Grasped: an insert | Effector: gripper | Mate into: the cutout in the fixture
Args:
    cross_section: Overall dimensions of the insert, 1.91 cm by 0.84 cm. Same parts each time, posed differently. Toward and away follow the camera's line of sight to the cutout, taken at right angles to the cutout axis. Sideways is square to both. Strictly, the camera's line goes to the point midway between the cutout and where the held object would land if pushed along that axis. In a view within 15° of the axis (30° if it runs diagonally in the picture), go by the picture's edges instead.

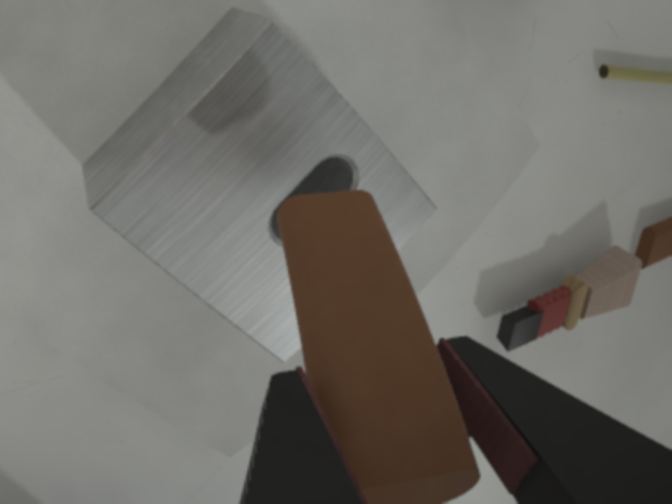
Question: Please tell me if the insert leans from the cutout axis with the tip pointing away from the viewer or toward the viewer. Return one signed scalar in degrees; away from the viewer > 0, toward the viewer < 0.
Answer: 1
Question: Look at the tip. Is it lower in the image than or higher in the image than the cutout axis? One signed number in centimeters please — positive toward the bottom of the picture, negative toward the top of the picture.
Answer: 0.0
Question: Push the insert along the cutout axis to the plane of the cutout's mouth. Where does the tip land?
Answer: x=298, y=184

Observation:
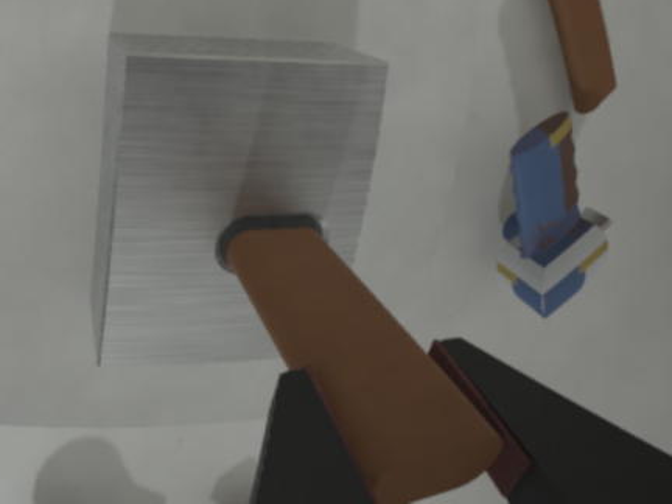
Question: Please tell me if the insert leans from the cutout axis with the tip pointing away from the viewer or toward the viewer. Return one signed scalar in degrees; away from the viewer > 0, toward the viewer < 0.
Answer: 0
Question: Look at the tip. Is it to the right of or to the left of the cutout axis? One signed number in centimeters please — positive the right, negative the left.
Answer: 0.0
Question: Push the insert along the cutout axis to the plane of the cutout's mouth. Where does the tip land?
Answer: x=271, y=243

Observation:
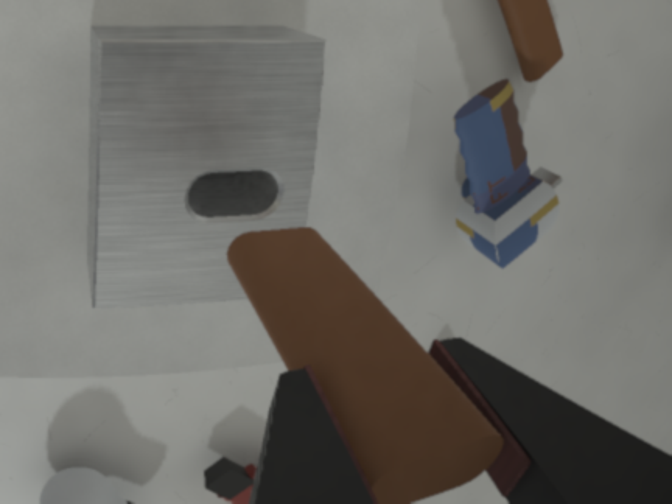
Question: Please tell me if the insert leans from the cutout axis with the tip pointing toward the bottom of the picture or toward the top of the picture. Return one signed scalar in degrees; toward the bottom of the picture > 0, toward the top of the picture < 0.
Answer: 0
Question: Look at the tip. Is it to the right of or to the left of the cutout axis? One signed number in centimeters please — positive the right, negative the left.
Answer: 0.0
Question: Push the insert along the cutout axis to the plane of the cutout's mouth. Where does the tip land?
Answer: x=235, y=195

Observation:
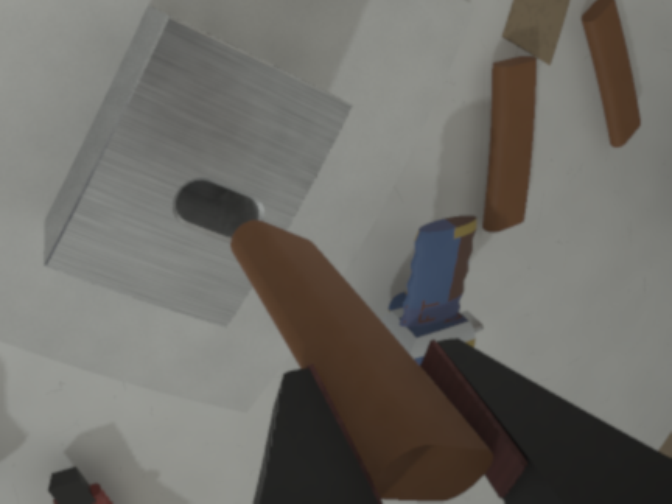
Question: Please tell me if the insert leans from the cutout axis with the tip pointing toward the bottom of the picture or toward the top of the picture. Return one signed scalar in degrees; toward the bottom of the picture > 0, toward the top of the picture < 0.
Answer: 0
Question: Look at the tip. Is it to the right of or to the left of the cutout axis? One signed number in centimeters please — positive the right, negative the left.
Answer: 0.2
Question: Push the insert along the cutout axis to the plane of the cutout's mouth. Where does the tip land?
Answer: x=231, y=191

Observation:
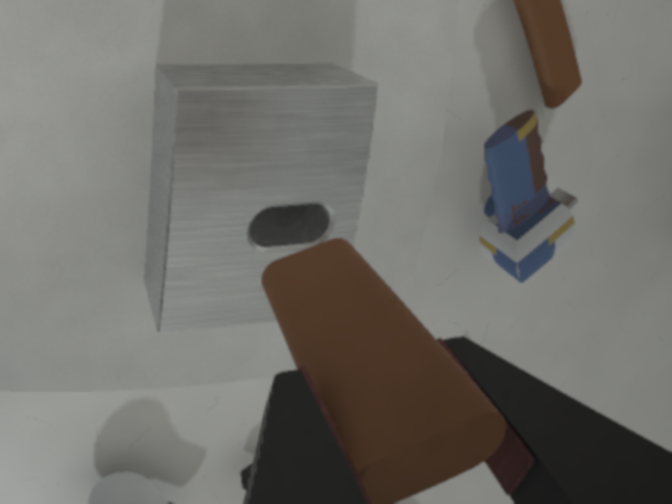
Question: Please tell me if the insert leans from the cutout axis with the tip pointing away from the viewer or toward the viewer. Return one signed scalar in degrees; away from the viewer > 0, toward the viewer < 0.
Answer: 12
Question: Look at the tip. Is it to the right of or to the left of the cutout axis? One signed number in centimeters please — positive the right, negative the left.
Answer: -0.3
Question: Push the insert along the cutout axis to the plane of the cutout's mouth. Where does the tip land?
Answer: x=258, y=203

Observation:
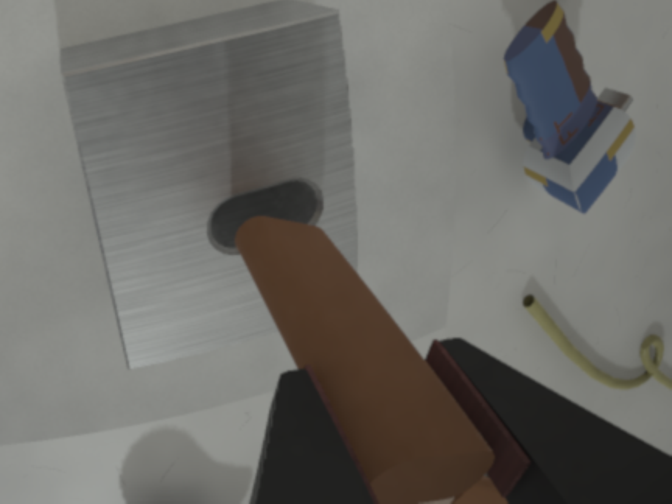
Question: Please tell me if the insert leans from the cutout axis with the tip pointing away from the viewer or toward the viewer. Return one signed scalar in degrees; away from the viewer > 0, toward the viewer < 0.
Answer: -1
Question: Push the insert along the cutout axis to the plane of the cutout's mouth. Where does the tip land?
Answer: x=276, y=233

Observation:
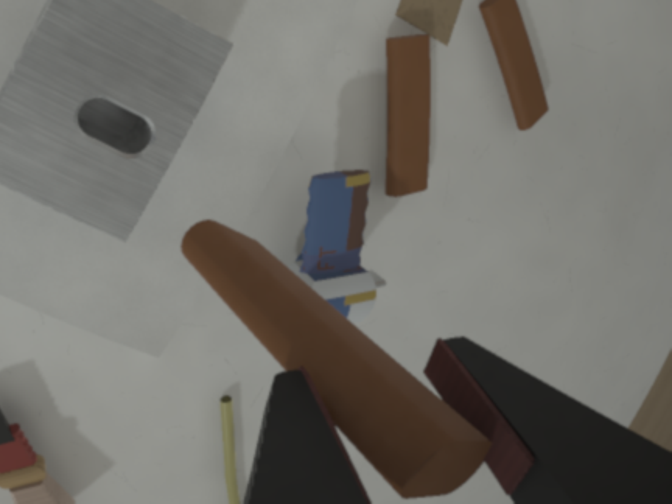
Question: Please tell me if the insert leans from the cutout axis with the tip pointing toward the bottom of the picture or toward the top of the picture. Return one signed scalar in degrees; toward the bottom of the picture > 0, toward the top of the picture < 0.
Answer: -6
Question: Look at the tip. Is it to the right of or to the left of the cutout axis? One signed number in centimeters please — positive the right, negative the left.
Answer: 1.1
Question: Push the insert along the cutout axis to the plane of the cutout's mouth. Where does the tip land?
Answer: x=154, y=161

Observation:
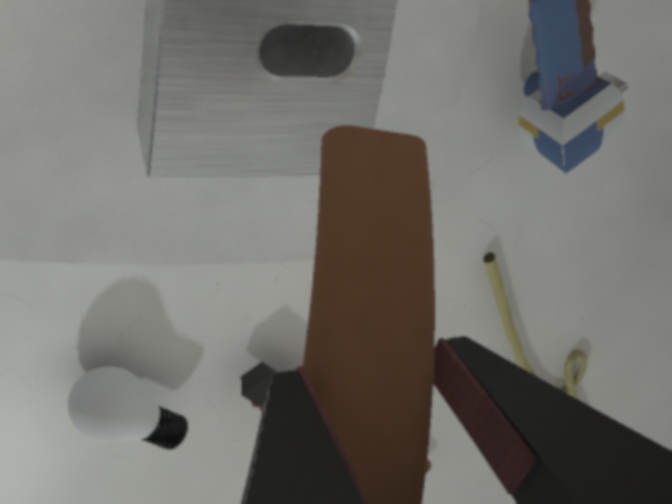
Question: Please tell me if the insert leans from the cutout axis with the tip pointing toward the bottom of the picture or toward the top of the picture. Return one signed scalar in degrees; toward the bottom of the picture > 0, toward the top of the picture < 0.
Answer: -27
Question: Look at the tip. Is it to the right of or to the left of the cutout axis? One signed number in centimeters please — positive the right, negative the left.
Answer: 0.3
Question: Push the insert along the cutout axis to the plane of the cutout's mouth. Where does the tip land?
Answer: x=318, y=87
